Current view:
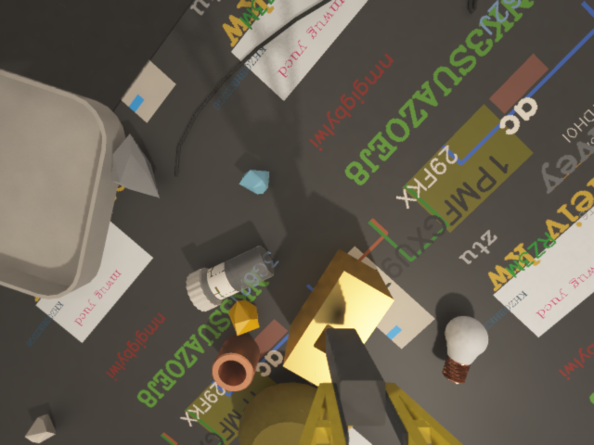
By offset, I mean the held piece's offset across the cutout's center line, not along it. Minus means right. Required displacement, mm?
4.4 mm
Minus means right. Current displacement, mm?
-4.4 mm
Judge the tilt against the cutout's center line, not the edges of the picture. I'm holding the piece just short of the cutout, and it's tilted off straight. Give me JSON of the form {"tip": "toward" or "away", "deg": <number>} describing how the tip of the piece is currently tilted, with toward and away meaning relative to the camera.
{"tip": "away", "deg": 10}
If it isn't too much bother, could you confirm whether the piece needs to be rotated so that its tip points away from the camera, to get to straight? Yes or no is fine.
No
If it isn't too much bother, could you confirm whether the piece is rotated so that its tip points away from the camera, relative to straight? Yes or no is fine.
Yes
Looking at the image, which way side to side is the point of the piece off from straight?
Left
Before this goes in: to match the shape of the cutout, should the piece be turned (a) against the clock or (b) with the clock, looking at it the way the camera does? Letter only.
b
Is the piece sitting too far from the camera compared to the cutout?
No
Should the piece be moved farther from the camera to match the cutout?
Yes
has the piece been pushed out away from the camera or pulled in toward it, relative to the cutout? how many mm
pulled in toward the camera, 6.3 mm
